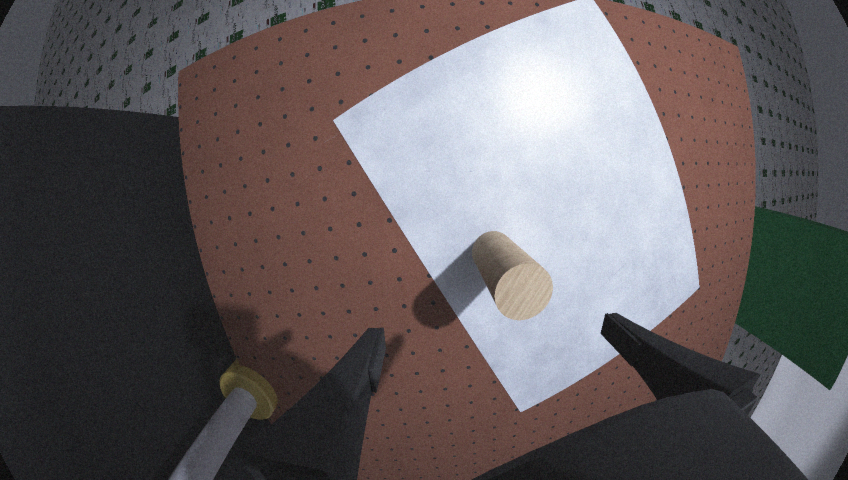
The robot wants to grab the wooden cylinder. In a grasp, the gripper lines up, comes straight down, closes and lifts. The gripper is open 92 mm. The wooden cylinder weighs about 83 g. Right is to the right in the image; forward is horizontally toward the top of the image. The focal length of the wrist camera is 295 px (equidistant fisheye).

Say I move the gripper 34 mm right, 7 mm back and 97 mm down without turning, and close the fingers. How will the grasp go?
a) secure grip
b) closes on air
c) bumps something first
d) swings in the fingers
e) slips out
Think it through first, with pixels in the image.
Open fingertips: (452, 271) and (572, 266)
Their height above the table: 82 mm
Way in: clear.
The fingers overlap it by 20 mm from their tips.
Width at the pads: 40 mm
Once gripped, the pads press on it about 15° from head-on.
Weight: about 83 g
Center of mass: (505, 268), 10 mm horizontally from the middle of where it's gripped
The pads can hold that.
Answer: a
